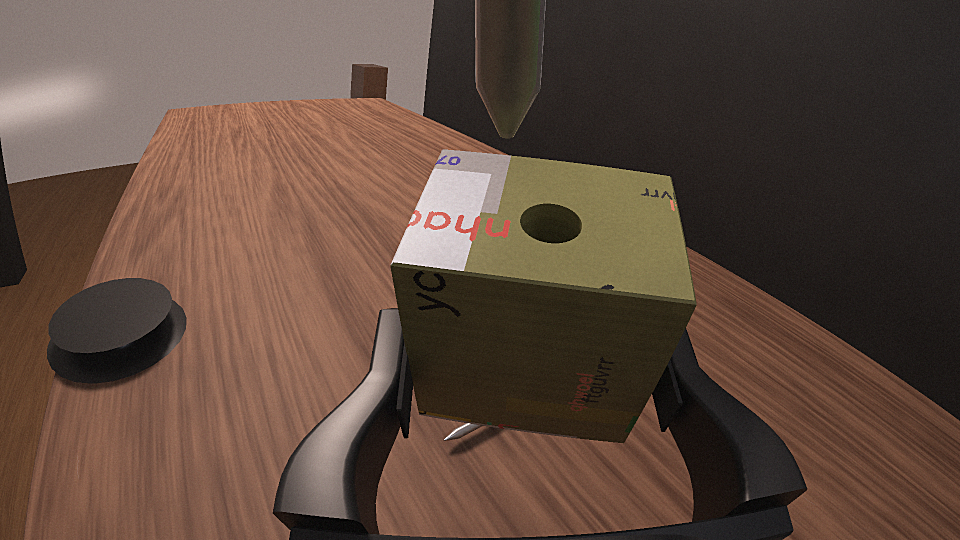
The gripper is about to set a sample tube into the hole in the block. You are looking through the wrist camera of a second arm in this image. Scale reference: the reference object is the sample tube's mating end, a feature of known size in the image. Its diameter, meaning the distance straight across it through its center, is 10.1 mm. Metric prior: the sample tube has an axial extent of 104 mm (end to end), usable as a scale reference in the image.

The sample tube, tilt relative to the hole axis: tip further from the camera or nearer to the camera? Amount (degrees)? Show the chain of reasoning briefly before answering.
If it were straight, the sample tube would be seen about 61° from end-on
It's seen about 60° from end-on
Its rear end leans 61 - 60 = 1° nearer to the camera, so its tip points further from the camera
So: further, 1 deg

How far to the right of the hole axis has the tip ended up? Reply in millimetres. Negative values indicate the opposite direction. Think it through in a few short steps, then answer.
Tip at (506, 134), hole at (551, 222)
Gap along the axis ≈ 14.5 mm
Pushed straight in, it lands at (503, 203)
Its miss has a component of 48.7 px to the left
Scale that way ≈ 5.56 px/mm
Offset = 48.7 / 5.56 = 8.8 mm
So: -8.8

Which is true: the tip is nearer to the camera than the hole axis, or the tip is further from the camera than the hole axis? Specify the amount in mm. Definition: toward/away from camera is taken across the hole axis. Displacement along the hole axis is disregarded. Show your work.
Tip at (506, 134), hole at (551, 222)
Gap along the axis ≈ 14.5 mm
Pushed straight in, it lands at (503, 203)
Its miss has a component of 14.6 px further from the camera
Scale that way ≈ 3.43 px/mm
Offset = 14.6 / 3.43 = 4.3 mm
So: further, 4.3 mm

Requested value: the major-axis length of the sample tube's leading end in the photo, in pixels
15 px

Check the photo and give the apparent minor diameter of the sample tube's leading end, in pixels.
8 px

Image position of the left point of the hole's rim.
(520, 219)

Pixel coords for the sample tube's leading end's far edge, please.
(507, 130)

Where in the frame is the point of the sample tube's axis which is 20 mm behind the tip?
(509, 19)

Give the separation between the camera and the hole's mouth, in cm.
8.7 cm

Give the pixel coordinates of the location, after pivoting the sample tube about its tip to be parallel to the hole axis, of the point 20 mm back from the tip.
(510, 18)
